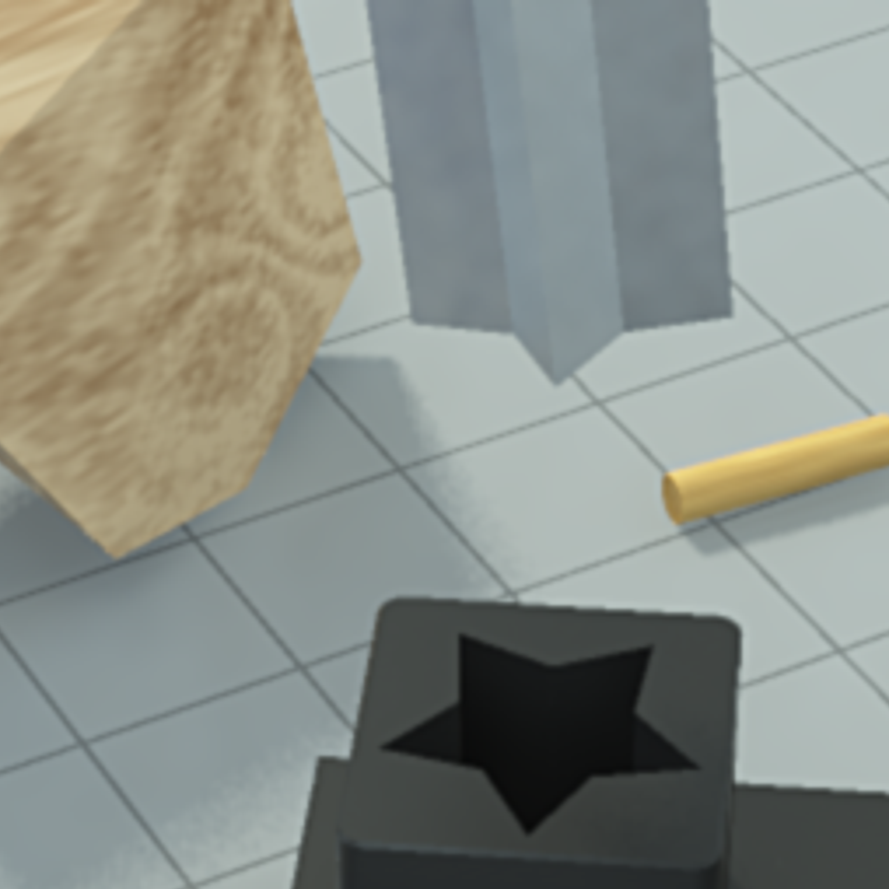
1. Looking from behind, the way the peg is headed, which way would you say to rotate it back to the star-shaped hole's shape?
Counterclockwise.

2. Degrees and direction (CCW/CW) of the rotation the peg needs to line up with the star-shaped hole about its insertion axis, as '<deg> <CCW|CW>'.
2 CCW

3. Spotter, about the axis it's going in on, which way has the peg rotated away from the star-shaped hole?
Clockwise

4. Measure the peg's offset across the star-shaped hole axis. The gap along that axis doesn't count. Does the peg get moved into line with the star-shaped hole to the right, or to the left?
left

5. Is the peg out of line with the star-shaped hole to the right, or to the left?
right

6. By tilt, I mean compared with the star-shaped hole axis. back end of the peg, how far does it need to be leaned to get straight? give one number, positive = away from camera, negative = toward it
-2°

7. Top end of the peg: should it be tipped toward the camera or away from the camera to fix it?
toward

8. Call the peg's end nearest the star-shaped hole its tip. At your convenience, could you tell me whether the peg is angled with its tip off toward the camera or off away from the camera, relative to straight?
Toward

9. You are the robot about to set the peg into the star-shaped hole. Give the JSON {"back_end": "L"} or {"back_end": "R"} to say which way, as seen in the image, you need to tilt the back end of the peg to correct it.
{"back_end": "R"}

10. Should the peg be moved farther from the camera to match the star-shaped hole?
No

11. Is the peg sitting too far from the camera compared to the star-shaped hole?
Yes

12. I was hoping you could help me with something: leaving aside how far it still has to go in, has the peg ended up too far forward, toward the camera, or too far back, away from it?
back
